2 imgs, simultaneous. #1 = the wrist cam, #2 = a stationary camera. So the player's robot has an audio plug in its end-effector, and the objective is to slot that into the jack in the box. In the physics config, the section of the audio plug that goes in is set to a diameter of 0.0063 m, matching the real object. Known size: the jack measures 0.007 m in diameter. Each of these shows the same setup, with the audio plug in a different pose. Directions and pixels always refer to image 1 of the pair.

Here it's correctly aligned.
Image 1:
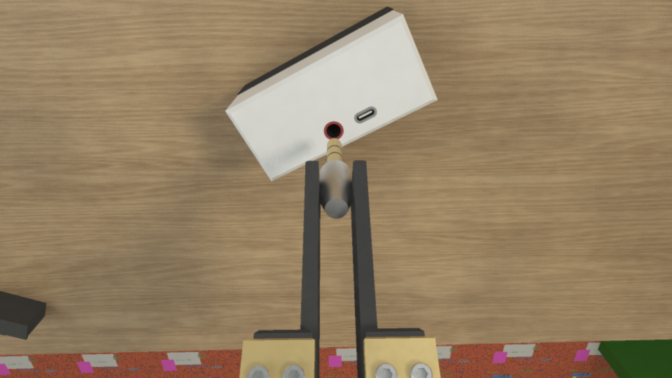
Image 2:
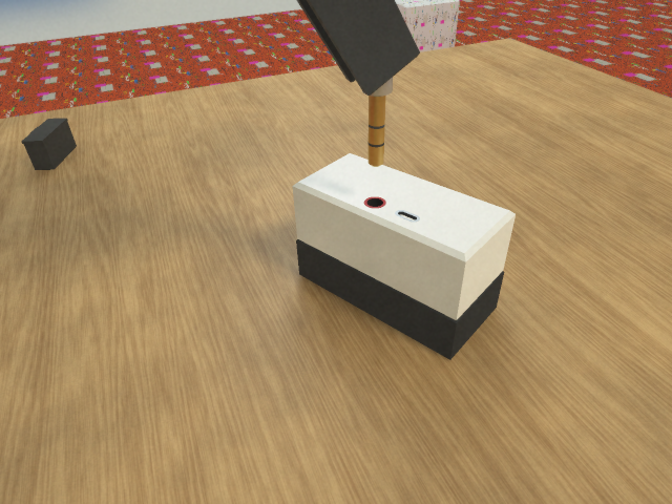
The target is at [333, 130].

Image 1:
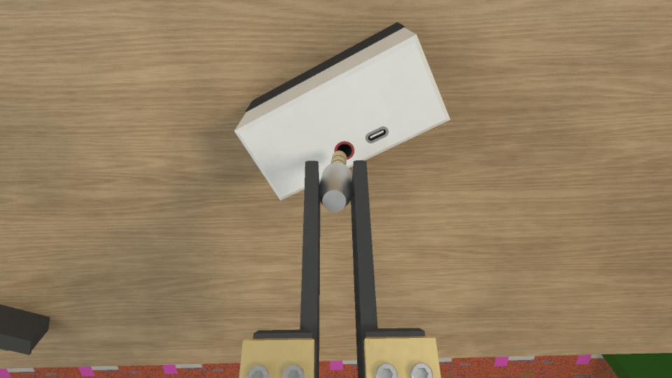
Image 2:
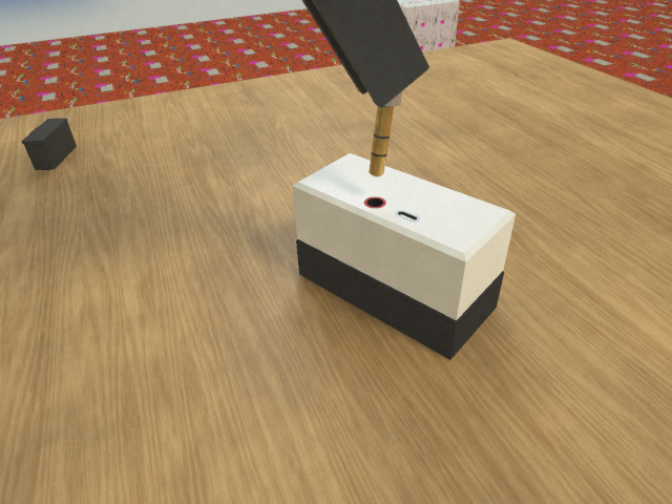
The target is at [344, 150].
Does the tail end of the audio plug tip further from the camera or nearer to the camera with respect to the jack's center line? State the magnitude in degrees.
9° nearer
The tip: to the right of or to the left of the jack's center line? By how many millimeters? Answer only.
2.5 mm left
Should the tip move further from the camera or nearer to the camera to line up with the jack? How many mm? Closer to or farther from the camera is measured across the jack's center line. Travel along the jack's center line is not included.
1.7 mm further
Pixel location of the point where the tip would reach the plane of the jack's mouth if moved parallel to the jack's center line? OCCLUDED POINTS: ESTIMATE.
[338, 147]
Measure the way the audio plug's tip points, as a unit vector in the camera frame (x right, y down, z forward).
[0.04, -0.31, 0.95]

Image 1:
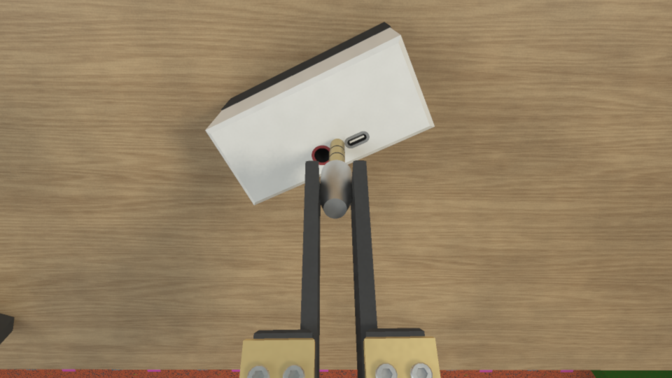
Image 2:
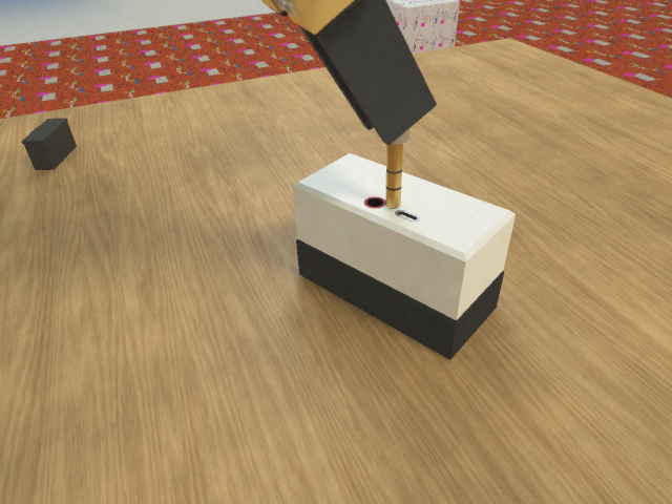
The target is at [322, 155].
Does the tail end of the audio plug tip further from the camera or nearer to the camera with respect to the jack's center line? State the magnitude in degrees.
0°
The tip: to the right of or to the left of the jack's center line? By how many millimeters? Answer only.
6.6 mm right
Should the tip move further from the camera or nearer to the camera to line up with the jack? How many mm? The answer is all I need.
5.1 mm further
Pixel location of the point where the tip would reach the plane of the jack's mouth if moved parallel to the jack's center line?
[337, 144]
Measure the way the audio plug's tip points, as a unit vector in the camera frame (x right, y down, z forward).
[0.02, -0.45, 0.89]

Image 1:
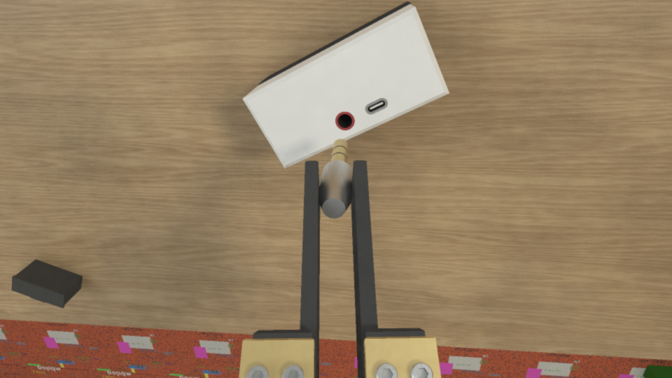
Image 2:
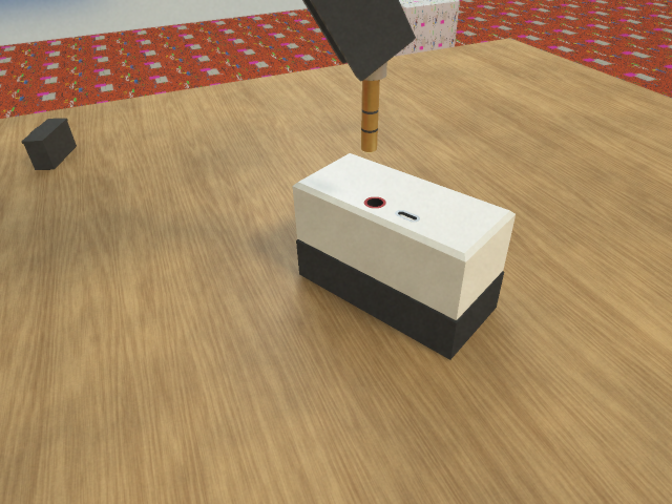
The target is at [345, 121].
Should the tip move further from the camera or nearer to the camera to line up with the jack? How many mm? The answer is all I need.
3.0 mm nearer
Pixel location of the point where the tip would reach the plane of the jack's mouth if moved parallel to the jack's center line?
[344, 127]
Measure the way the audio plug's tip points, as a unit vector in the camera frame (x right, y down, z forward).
[0.05, -0.45, 0.89]
